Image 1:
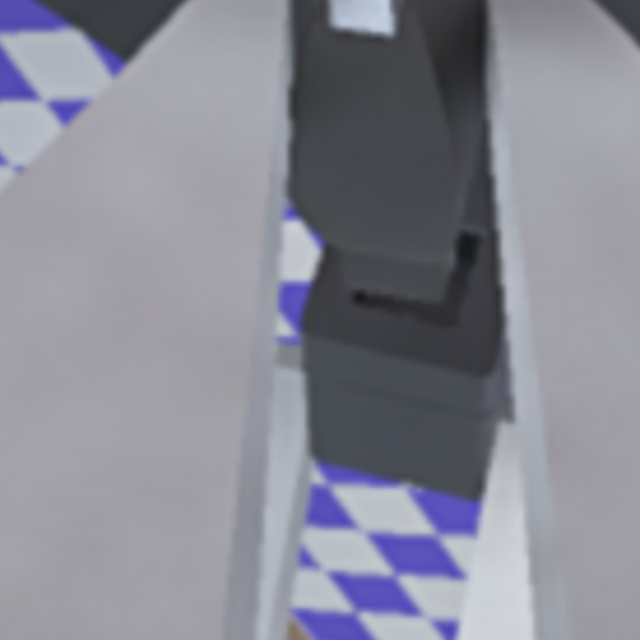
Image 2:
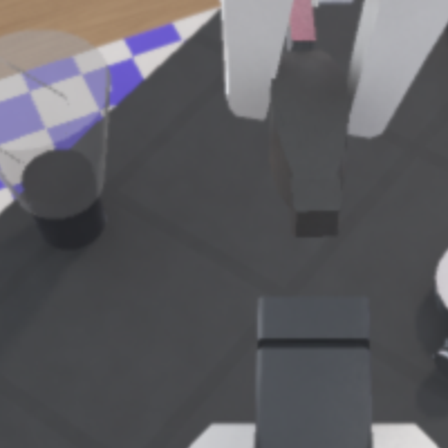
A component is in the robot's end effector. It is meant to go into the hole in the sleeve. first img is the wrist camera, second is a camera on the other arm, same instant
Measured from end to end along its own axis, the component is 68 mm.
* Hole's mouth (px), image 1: [418, 266]
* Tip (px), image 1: [404, 260]
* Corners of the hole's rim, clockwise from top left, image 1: [380, 209], [482, 232], [457, 325], [353, 300]
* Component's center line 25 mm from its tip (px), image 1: [386, 17]
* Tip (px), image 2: [317, 224]
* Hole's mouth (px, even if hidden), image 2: [313, 321]
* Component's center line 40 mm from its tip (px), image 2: [298, 20]
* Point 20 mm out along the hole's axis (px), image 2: [313, 196]
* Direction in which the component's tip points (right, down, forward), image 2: [0.07, 0.83, -0.56]
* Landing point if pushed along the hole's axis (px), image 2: [317, 301]
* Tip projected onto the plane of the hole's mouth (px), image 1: [404, 338]
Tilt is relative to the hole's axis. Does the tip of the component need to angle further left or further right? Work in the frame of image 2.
Further left
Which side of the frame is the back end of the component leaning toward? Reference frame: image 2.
Left
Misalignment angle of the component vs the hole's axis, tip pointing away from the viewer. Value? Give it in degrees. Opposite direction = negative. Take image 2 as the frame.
-6.5
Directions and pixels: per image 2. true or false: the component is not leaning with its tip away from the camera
true
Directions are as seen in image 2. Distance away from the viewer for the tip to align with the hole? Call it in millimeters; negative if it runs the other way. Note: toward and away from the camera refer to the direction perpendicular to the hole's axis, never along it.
6
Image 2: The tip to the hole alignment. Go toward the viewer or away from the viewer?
Away
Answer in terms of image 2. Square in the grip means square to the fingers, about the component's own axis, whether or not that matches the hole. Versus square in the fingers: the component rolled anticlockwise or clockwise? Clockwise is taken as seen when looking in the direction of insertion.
Clockwise
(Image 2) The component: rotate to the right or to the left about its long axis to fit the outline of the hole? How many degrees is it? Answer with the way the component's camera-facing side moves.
Left, 2.3 degrees
